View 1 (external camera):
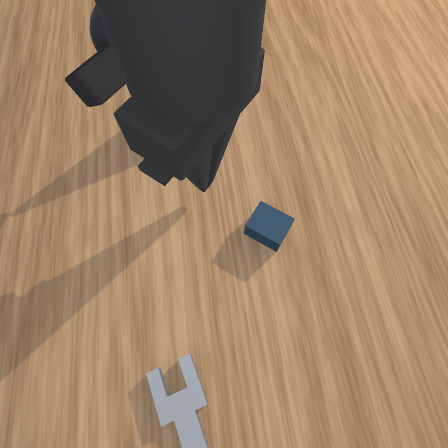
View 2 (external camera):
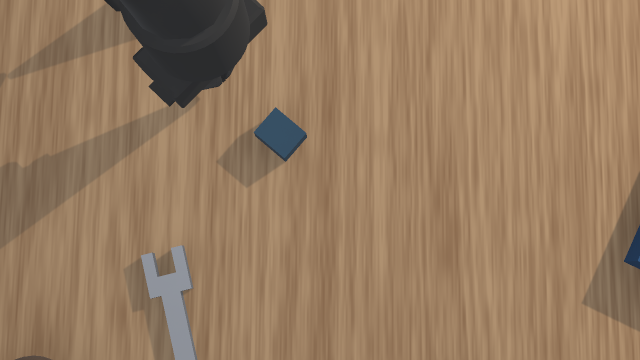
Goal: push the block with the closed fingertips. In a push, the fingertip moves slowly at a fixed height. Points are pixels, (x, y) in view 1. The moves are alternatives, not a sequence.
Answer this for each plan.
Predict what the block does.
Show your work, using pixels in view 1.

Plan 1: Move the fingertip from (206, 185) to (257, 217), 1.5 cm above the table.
Center of mass: (268, 226)
The line of the push goes through the center of mass.
That leaves almost no lever to turn it.
Answer: It slides along with almost no turn.

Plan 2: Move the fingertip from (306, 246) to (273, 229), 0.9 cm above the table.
Center of mass: (268, 226)
The line of the push goes through the center of mass.
That leaves almost no lever to turn it.
Answer: It slides along with almost no turn.

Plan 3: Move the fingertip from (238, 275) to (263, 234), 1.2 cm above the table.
Center of mass: (268, 226)
The line of the push goes through the center of mass.
That leaves almost no lever to turn it.
Answer: It slides along with almost no turn.

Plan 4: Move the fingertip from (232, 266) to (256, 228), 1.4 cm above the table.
Center of mass: (268, 226)
Looking along the push, its line passes 0.7 cm left of the center of mass.
Pushing on the left turns it clockwise.
Answer: It slides, and turns clockwise by about 20° (seen from above).

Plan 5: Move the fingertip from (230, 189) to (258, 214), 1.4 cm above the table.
Center of mass: (268, 226)
The line of the push goes through the center of mass.
That leaves almost no lever to turn it.
Answer: It slides along with almost no turn.

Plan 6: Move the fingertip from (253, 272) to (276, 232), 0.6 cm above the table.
Center of mass: (268, 226)
Looking along the push, its line passes 0.8 cm right of the center of mass.
Pushing on the right turns it counterclockwise.
Answer: It slides, and turns counterclockwise by about 45° (seen from above).

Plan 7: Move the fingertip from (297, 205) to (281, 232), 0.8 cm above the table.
Center of mass: (268, 226)
Looking along the push, its line passes 1.2 cm left of the center of mass.
Pushing on the left turns it clockwise.
Answer: It slides, and turns clockwise by about 45° (seen from above).

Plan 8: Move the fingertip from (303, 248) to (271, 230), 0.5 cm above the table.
Center of mass: (268, 226)
The line of the push goes through the center of mass.
That leaves almost no lever to turn it.
Answer: It slides along with almost no turn.
